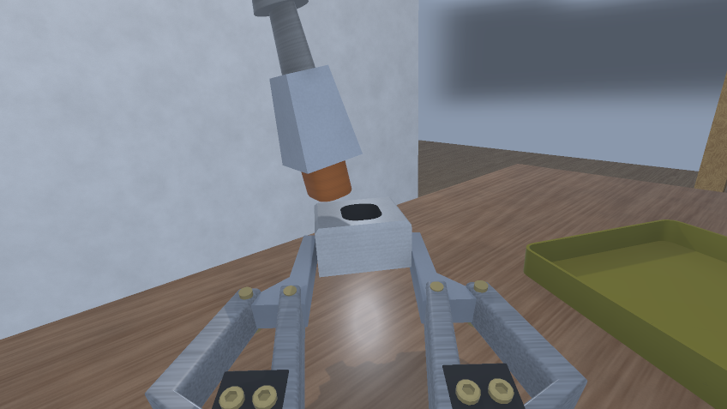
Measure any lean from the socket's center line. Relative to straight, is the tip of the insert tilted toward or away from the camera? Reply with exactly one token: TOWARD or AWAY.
AWAY

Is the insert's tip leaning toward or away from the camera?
It's leaning away from the camera.

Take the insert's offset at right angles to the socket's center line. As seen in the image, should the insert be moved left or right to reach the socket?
Right

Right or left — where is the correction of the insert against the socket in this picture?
Right

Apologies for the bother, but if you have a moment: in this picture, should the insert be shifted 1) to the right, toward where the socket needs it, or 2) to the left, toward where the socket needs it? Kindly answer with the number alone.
1

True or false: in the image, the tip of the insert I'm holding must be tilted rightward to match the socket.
False

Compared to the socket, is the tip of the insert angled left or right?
Right.

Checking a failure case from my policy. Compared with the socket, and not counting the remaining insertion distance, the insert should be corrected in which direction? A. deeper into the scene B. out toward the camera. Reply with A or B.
B

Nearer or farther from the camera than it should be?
farther

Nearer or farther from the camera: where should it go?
nearer

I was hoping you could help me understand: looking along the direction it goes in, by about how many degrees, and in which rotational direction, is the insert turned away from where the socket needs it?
24° counterclockwise

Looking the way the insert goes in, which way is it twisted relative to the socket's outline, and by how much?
Counterclockwise, 24°
